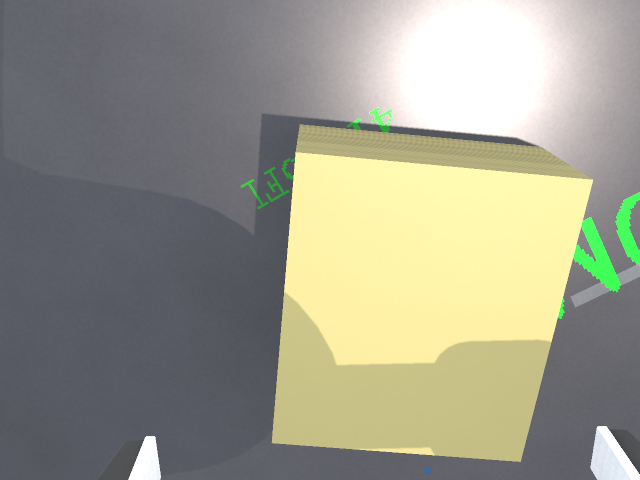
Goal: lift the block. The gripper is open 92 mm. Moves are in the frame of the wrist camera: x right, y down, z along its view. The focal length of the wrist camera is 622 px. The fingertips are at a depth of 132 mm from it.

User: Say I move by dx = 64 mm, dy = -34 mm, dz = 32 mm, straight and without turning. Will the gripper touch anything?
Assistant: Yes.
